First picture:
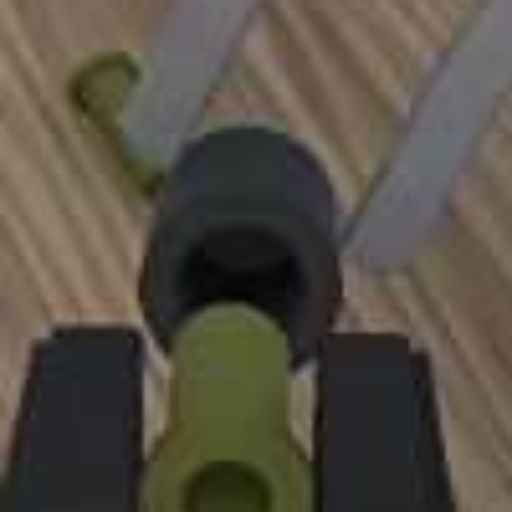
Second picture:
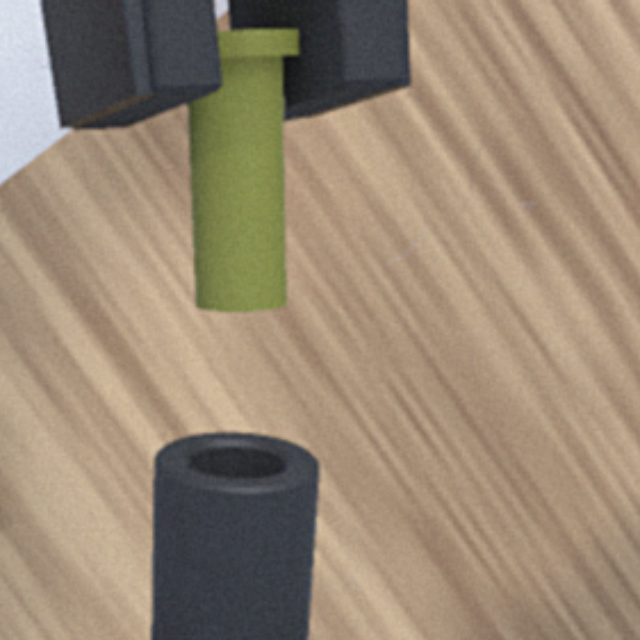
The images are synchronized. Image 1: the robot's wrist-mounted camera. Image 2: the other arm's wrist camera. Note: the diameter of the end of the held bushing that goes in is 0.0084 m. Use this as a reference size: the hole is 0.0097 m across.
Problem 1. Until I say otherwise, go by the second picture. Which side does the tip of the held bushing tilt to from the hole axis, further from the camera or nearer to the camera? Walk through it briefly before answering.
If it were straight, the held bushing would be seen about 75° from end-on
It's seen about 82° from end-on
Its rear end leans 82 - 75 = 7° further from the camera, so its tip points nearer to the camera
Final answer: nearer

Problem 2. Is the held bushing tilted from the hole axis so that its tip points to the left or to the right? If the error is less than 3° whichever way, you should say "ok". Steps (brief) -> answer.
Tip at (241, 304)
20 mm back along its center line: (234, 69)
If it were straight, that would be at (250, 72)
The difference has a component of 16.8 px to the left
At about 11.64 px/mm, that's 16.8 / 11.64 = 1.4 mm
Its rear end leans asin(1.4 / 20) = 4° that way, so its tip points to the right
Final answer: right
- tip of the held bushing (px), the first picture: (230, 357)
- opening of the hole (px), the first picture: (240, 291)
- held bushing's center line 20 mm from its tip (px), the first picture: (227, 480)
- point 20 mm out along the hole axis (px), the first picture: (234, 361)
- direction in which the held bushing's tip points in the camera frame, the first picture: [0.01, -0.35, 0.94]
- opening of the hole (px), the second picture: (237, 458)
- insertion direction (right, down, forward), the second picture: [-0.05, 0.88, 0.47]
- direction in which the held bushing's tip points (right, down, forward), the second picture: [0.02, 0.93, 0.37]
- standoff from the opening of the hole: 14.3 mm
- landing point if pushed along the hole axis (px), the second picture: (235, 453)
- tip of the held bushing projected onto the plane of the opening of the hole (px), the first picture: (234, 307)

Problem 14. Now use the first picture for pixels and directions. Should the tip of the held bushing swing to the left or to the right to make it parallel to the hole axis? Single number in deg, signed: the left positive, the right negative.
-1
